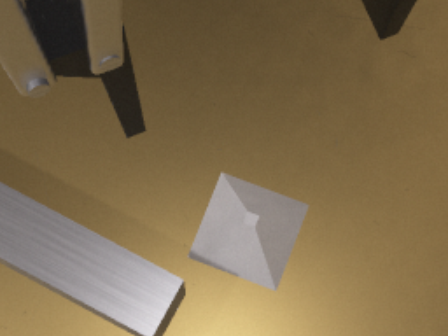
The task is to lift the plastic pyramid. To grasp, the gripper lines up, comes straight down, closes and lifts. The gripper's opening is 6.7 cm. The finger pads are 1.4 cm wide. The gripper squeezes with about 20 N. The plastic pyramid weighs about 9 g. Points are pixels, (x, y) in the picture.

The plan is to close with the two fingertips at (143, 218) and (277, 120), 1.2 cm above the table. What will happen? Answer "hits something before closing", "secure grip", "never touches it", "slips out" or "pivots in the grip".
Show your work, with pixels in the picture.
Way in: clear.
Between the pads: nothing. They close 0.7 cm short of it.
Answer: never touches it
